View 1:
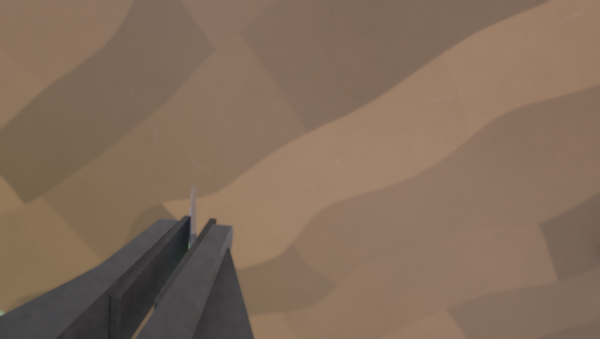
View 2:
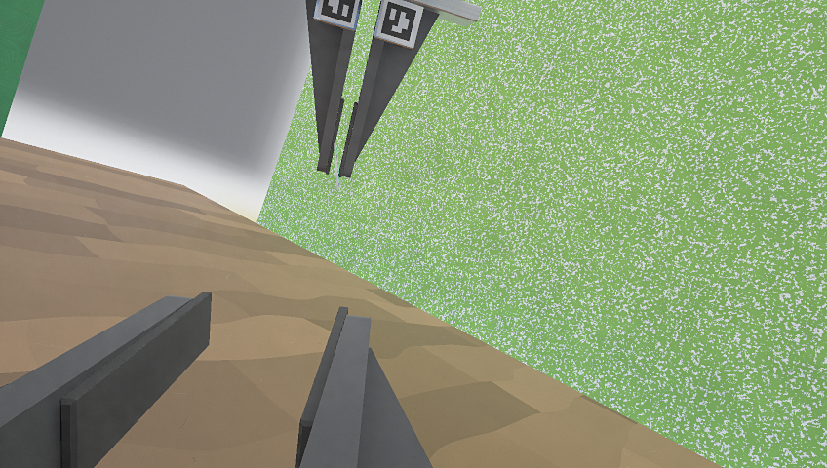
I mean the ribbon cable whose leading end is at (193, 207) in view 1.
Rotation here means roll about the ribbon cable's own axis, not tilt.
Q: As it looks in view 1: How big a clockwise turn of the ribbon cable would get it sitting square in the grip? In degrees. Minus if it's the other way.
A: 16.1
